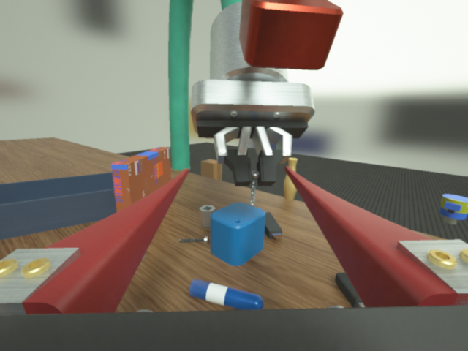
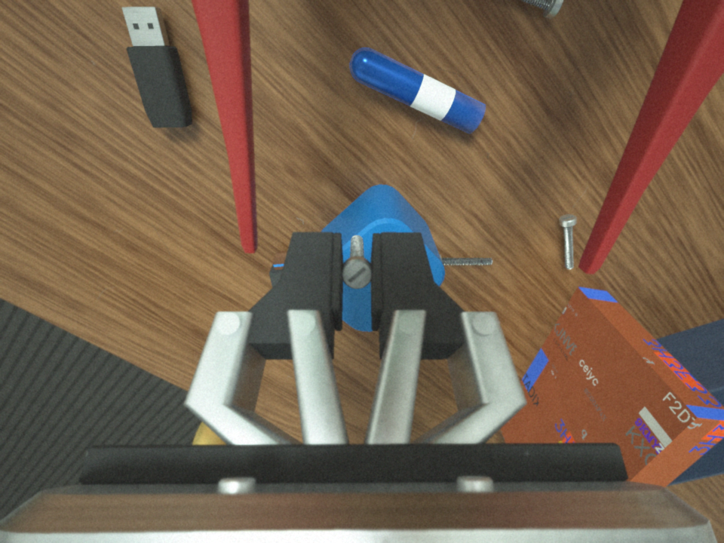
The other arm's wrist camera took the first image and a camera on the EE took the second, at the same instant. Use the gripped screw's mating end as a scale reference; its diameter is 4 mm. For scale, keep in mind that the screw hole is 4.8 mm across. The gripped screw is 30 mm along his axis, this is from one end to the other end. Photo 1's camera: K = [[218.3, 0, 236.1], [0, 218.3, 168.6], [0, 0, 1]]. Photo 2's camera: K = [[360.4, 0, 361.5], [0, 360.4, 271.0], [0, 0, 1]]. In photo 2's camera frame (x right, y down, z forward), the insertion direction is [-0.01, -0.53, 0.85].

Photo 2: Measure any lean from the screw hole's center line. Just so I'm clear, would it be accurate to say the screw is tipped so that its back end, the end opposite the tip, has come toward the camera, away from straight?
Yes
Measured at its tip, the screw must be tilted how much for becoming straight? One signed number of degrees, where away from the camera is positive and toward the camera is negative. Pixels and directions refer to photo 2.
-11°
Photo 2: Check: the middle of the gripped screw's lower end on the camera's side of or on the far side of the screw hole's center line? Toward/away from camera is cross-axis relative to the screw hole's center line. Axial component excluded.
Camera's side
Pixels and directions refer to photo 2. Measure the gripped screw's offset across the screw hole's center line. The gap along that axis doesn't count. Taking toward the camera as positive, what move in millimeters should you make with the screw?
-14 mm
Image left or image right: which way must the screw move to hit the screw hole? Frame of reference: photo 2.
Image right
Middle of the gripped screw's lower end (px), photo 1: [252, 203]
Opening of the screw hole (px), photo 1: [237, 221]
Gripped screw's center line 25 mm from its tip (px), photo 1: [254, 178]
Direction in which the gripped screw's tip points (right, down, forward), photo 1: [-0.04, 0.90, 0.43]
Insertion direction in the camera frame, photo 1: [-0.02, 0.97, 0.25]
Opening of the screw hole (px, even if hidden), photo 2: [384, 243]
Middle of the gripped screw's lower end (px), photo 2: [357, 240]
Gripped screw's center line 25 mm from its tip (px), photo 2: [356, 267]
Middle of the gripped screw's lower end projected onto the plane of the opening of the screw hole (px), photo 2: [357, 211]
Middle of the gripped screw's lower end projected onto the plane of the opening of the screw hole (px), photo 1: [251, 228]
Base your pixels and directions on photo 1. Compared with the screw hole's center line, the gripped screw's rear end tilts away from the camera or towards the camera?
Towards
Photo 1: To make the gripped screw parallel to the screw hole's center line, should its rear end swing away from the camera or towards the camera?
Away
